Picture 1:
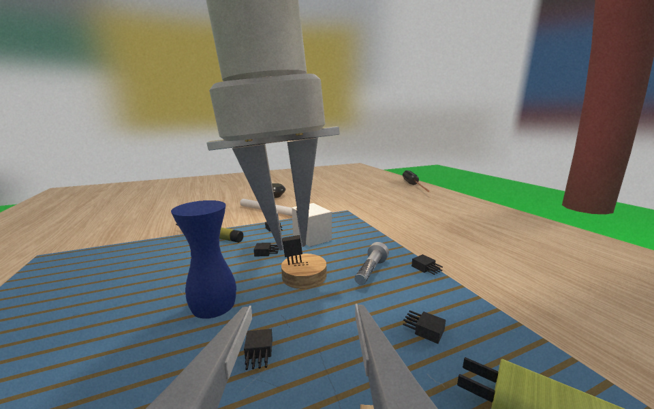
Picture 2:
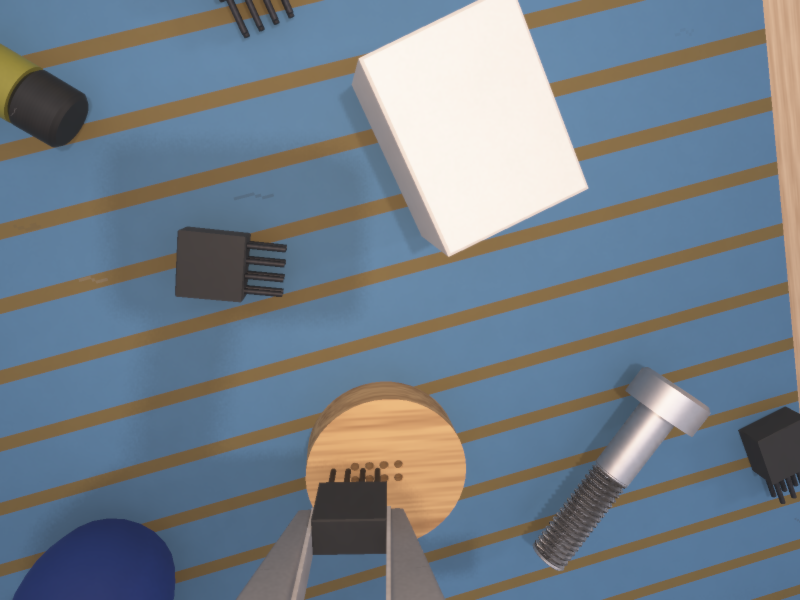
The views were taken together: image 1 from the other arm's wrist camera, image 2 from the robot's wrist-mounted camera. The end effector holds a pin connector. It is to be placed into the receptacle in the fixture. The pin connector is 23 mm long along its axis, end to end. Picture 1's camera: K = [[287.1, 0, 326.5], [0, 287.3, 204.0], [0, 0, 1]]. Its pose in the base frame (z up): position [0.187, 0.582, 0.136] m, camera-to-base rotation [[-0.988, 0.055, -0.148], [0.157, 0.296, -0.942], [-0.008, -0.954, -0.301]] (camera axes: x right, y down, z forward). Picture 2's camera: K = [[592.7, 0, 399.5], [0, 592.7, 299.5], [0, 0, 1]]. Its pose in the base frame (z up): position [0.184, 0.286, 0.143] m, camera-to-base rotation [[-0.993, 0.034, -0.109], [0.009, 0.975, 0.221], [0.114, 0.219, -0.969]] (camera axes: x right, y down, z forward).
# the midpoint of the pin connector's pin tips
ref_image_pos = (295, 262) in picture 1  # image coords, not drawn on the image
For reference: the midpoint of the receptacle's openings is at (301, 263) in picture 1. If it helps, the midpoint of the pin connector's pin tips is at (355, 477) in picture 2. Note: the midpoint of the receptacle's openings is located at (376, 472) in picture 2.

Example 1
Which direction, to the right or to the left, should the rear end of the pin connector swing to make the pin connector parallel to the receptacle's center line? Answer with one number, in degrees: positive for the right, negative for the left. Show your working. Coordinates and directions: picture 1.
Tip at (295, 262)
20 mm back along its center line: (291, 241)
If it were straight, that would be at (294, 241)
The difference has a component of 2.3 px to the left
At about 1.19 px/mm, that's 2.3 / 1.19 = 1.9 mm
Its rear end leans asin(1.9 / 20) = 5° that way, so its tip points to the right
Final answer: 5
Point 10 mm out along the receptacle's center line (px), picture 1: (300, 253)
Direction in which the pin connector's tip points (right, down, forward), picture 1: [0.10, 0.94, 0.32]
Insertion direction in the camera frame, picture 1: [0.01, 0.95, 0.30]
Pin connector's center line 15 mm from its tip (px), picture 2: (351, 513)
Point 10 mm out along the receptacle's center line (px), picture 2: (380, 494)
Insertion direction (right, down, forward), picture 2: [-0.11, -0.22, 0.97]
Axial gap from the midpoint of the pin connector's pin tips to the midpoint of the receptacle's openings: 1.7 mm
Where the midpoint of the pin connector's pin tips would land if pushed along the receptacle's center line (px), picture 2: (355, 473)
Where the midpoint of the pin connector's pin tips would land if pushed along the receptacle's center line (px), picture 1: (295, 264)
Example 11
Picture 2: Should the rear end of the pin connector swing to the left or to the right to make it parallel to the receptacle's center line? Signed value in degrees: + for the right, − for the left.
6
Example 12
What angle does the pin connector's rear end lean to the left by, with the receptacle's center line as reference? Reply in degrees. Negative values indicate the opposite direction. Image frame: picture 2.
6
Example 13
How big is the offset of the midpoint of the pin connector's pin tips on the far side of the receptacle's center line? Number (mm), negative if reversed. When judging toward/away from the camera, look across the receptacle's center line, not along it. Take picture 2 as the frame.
-0.5
